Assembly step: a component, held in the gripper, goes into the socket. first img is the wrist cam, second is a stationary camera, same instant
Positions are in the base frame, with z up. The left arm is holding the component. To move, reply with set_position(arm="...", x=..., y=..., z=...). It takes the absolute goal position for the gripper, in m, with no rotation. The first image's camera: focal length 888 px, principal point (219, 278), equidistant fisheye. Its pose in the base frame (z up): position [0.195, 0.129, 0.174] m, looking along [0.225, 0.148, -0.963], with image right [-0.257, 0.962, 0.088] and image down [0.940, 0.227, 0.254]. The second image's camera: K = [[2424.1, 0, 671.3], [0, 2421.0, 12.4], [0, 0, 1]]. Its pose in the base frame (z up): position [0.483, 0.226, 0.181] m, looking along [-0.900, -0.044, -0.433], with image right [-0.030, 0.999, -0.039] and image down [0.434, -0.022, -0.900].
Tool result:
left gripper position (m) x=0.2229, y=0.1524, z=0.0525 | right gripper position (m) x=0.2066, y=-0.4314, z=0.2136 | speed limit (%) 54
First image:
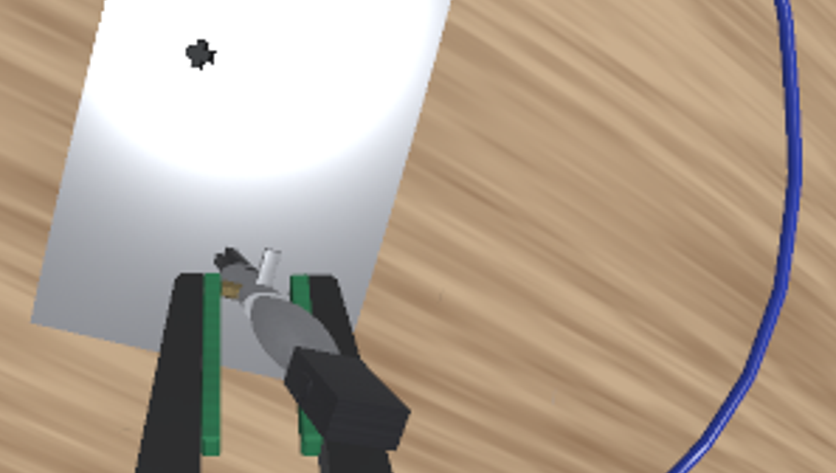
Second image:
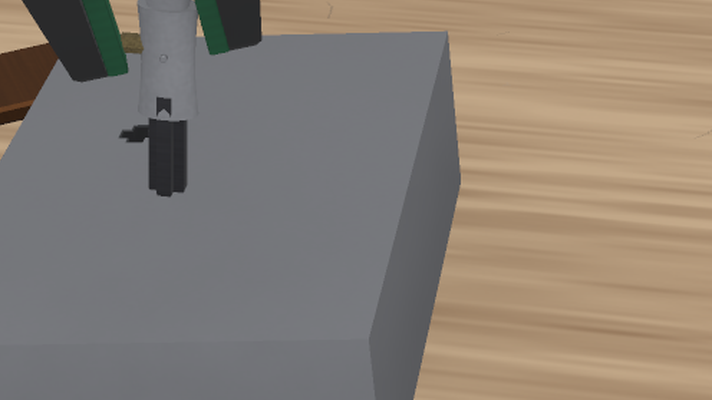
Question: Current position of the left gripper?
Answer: x=0.2229, y=0.1524, z=0.0525
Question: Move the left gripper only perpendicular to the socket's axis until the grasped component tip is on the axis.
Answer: set_position(arm="left", x=0.1919, y=0.1403, z=0.0525)
